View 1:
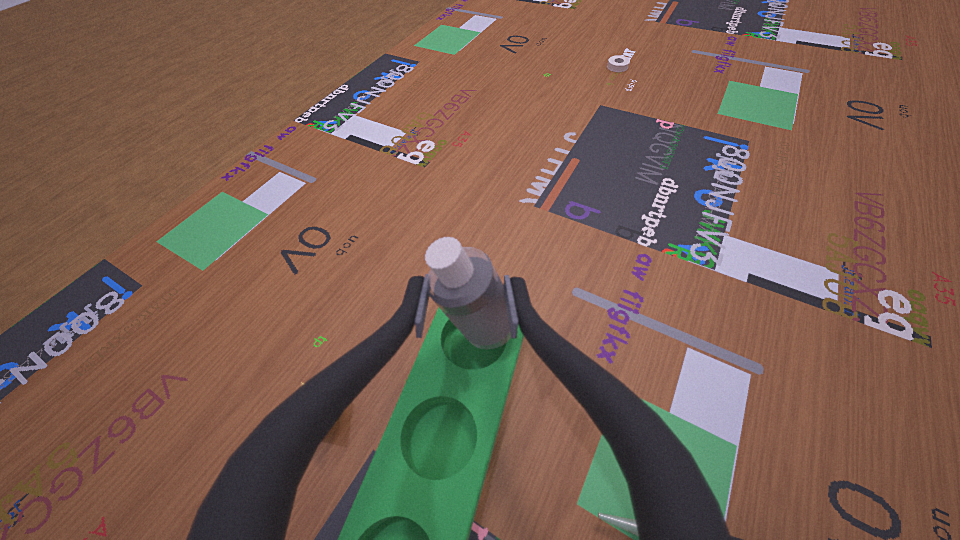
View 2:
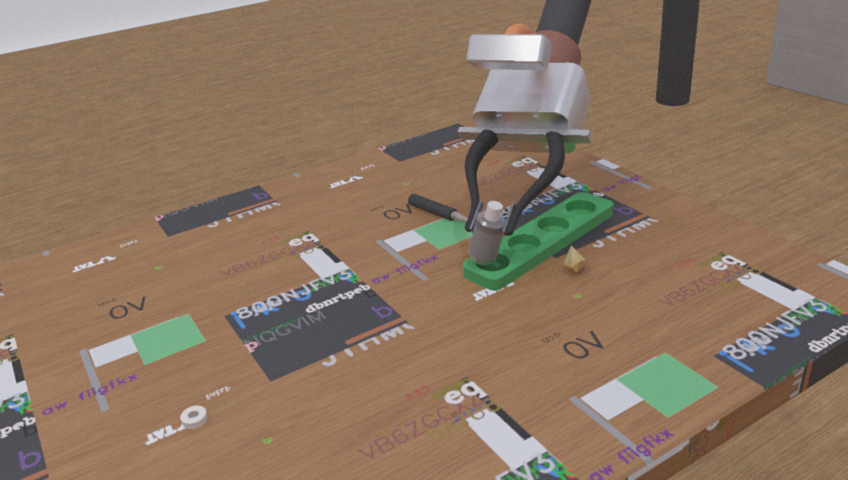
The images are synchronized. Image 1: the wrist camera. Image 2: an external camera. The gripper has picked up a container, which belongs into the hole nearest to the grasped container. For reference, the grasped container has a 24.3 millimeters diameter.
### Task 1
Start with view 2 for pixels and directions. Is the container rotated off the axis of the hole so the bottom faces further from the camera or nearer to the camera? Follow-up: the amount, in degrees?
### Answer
6.1 degrees further
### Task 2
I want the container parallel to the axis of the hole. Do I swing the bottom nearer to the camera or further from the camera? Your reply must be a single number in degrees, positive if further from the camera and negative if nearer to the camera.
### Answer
-6.1
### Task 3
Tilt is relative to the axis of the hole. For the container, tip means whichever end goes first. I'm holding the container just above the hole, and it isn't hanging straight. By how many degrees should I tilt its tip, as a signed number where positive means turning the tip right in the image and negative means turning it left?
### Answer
13.2°
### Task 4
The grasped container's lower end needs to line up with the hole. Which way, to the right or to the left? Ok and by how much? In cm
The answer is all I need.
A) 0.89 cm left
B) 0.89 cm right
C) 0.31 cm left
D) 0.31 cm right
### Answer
B
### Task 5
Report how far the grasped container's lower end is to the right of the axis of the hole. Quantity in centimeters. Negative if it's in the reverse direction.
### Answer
-0.89
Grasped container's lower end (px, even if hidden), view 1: (491, 323)
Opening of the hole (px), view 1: (473, 337)
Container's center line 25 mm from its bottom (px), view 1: (472, 296)
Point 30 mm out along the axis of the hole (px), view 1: (467, 303)
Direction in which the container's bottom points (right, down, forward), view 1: [0.31, 0.53, 0.79]
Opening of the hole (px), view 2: (492, 262)
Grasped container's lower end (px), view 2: (481, 257)
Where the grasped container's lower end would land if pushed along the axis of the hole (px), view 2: (482, 262)
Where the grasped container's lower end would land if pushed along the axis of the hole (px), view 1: (492, 328)
